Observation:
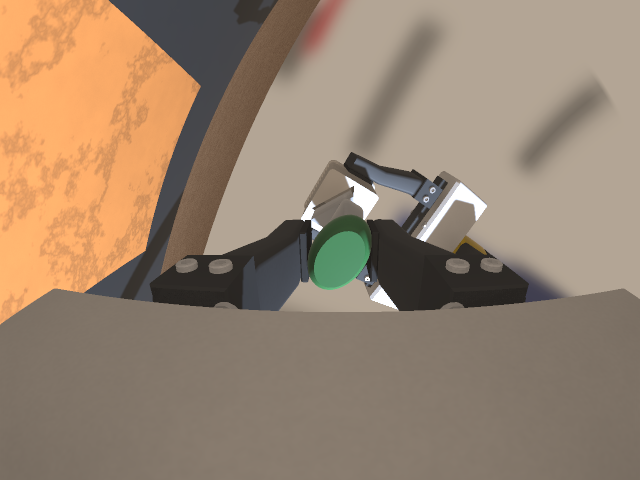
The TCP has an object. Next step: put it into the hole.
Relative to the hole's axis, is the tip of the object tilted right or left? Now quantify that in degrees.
0°

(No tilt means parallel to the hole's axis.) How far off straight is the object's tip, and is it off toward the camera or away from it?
7°, away from the camera

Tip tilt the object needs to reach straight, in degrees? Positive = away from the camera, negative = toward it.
-7°
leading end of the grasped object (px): [338, 209]
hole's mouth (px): [339, 208]
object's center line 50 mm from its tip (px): [338, 230]
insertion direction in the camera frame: [0.05, -0.43, 0.90]
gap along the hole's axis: 1.5 mm
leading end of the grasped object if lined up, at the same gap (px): [339, 209]
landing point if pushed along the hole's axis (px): [338, 208]
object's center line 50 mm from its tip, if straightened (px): [338, 243]
